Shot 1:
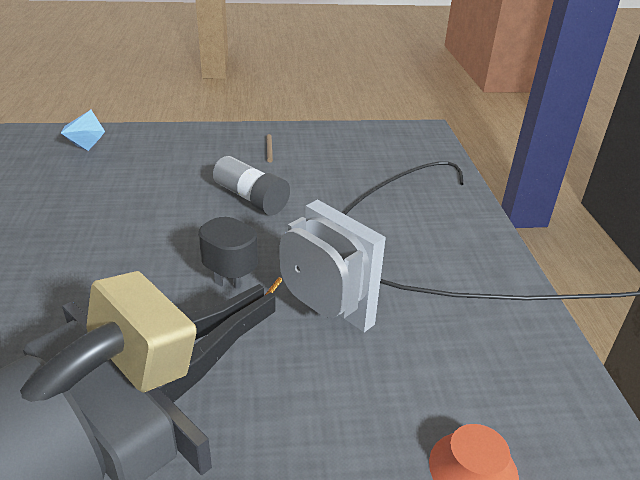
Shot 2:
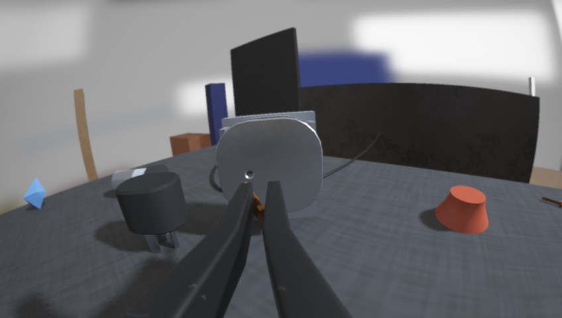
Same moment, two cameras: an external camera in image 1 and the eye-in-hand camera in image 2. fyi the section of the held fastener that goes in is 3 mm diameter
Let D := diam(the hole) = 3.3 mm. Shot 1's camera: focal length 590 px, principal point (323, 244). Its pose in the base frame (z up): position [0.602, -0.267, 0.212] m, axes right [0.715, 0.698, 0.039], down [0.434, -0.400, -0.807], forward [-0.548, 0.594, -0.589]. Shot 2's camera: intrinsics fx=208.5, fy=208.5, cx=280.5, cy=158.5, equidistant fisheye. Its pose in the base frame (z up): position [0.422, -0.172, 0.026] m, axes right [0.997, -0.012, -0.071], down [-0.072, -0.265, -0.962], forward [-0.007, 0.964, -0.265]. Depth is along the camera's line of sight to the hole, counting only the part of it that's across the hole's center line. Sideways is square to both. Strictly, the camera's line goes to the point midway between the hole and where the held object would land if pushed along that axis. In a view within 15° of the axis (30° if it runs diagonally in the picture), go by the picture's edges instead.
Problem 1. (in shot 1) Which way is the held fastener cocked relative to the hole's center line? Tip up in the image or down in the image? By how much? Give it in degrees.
Up, 16°
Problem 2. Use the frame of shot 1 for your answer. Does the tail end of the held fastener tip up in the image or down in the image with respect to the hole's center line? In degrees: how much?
Down, 16°
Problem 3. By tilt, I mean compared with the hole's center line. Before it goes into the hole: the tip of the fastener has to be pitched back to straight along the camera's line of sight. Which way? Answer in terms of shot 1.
Toward the lens
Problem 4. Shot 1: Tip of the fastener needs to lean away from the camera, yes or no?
No
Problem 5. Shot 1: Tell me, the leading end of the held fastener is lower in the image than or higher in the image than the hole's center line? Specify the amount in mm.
Higher, 0.1 mm
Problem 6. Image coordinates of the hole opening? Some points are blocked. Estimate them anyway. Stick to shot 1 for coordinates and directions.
(297, 269)
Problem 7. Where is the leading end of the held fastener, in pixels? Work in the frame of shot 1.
(280, 279)
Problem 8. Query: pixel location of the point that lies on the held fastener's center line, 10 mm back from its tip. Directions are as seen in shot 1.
(272, 289)
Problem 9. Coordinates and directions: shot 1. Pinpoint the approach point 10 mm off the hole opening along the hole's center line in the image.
(285, 276)
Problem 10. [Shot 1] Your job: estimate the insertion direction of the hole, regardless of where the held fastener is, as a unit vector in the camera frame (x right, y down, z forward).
[0.70, -0.40, 0.59]
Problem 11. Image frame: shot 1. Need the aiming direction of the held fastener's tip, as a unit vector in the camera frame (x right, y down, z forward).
[0.40, -0.54, 0.74]
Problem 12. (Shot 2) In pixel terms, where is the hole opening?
(249, 174)
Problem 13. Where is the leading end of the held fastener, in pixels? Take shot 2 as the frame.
(245, 185)
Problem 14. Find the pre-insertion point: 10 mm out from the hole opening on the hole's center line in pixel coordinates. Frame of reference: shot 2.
(246, 181)
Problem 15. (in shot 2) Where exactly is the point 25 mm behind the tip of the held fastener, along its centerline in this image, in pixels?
(261, 211)
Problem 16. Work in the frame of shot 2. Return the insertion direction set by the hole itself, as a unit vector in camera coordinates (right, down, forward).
[-0.01, -0.26, 0.96]
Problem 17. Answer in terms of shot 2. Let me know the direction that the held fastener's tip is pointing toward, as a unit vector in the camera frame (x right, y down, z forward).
[-0.37, -0.23, 0.90]
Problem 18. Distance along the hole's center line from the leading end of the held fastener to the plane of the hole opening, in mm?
14.0 mm
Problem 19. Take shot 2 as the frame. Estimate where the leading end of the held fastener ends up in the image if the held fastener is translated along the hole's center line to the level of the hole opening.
(249, 174)
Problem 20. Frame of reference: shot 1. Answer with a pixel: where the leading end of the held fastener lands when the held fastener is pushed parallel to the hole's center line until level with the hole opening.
(297, 269)
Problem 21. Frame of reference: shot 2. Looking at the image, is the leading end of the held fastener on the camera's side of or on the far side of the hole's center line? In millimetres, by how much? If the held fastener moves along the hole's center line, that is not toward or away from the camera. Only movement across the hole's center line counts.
0.0 mm
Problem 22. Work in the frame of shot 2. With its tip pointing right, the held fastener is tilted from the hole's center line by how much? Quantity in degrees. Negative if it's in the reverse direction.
-19
